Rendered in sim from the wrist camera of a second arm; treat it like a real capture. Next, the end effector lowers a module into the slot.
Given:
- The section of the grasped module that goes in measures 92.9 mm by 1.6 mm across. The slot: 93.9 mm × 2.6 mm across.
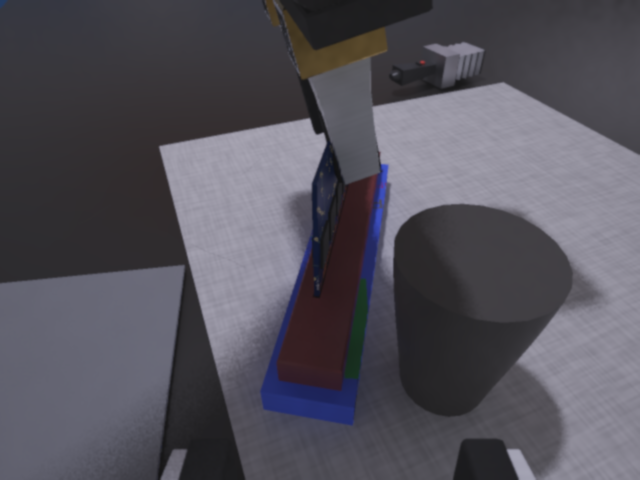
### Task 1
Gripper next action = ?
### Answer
It's lined up and straight, so guide it straight in.
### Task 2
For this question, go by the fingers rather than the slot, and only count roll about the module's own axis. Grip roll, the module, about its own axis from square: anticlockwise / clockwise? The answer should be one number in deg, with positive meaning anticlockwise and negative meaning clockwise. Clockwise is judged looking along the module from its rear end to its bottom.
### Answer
-24
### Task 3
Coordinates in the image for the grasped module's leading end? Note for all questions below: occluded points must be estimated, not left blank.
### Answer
(338, 212)
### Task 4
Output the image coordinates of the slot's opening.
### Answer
(338, 212)
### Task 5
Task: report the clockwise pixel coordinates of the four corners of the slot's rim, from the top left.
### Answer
(350, 156), (355, 156), (320, 295), (313, 294)
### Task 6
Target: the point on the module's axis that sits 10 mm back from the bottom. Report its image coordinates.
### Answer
(339, 192)
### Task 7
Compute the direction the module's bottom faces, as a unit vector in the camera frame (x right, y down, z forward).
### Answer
[0.01, 0.76, 0.65]
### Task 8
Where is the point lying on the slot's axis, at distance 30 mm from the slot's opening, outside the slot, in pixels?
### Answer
(340, 147)
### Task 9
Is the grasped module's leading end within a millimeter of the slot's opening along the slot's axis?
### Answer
Yes
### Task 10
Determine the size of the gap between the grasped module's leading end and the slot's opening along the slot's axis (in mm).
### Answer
0
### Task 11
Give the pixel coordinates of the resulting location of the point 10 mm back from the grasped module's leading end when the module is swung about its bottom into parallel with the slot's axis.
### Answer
(339, 192)
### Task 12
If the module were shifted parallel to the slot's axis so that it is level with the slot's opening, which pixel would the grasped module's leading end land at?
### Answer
(338, 212)
